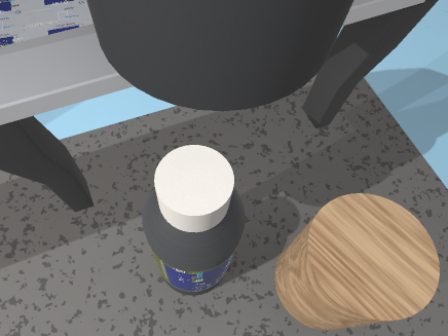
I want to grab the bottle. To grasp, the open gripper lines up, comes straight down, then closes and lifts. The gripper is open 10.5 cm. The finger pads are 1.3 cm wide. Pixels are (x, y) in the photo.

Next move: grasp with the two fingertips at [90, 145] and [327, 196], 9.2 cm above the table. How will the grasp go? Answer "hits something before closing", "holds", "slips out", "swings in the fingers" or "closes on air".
slips out
